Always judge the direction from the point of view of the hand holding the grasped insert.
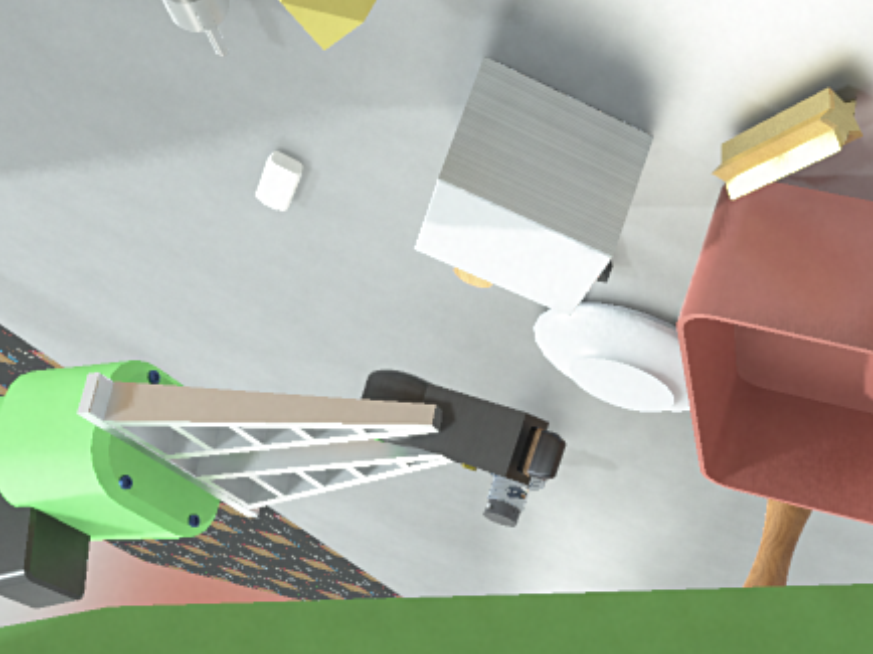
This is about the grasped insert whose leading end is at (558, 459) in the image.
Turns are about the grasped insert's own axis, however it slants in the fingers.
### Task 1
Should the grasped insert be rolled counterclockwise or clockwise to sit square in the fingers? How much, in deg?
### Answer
14° counterclockwise
